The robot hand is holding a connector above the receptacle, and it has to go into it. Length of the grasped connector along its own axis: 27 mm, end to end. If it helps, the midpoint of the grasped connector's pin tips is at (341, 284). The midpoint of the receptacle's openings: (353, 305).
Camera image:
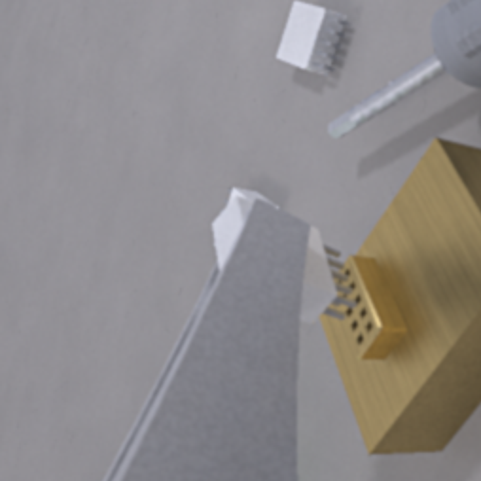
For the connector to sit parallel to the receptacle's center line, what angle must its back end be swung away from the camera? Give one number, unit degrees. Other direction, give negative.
3

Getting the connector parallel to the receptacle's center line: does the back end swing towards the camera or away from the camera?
Away

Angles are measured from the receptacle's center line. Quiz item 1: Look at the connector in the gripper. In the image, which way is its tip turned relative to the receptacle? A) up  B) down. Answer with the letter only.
B

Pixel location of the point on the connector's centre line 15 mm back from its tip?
(281, 262)

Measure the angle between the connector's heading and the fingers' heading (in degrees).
70

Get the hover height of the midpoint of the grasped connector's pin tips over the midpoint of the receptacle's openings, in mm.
3

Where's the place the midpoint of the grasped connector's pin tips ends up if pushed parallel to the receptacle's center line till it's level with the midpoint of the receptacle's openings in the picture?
(354, 286)

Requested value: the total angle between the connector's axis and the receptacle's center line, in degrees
12
